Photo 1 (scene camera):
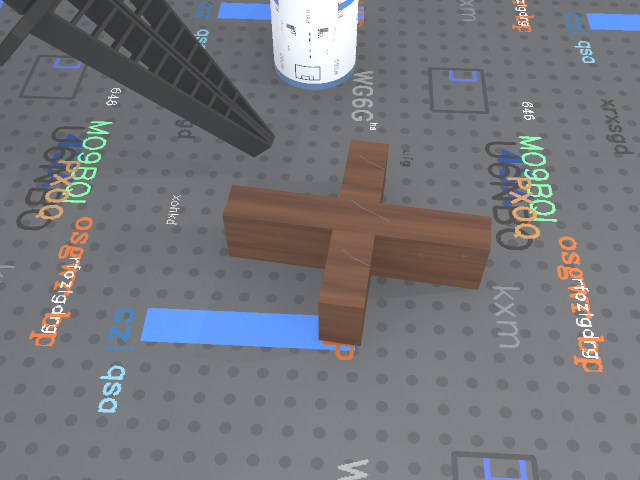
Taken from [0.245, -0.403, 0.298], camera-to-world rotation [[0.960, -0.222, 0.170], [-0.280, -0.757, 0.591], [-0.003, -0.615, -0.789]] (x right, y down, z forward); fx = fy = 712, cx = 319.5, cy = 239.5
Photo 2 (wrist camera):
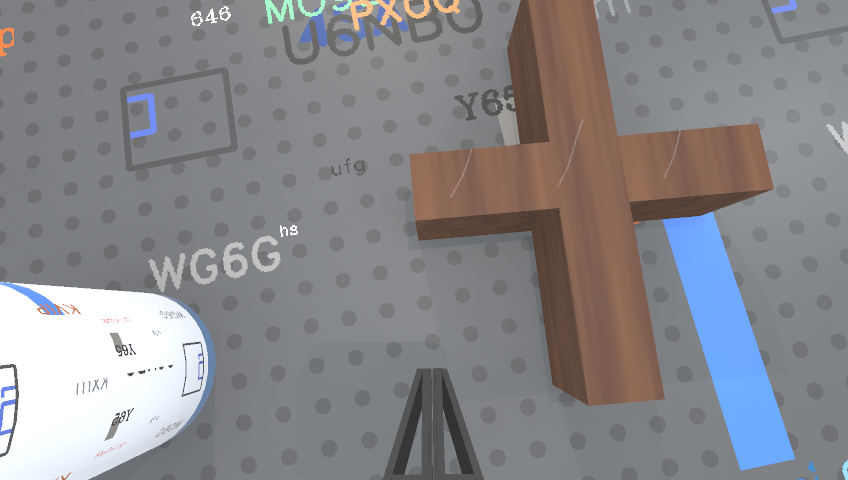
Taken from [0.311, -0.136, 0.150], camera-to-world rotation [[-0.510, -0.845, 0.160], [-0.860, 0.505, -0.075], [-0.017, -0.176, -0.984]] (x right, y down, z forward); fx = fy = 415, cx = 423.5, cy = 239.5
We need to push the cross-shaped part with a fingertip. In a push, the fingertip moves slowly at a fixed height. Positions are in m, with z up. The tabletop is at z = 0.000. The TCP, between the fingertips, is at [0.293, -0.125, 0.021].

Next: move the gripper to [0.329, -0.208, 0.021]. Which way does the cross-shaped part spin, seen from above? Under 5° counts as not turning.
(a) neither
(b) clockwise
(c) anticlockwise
a
